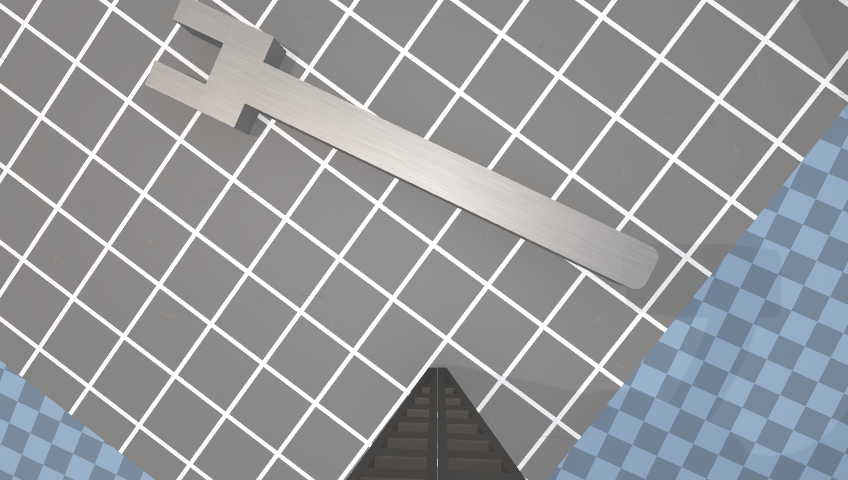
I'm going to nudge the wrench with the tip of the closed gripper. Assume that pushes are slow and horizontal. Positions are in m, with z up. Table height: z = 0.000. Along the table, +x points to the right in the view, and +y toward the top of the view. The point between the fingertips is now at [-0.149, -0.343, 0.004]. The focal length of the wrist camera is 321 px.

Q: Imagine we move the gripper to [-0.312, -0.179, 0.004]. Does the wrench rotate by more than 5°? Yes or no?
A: No

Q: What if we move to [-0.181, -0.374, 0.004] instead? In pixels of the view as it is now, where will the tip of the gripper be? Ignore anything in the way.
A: [367, 449]
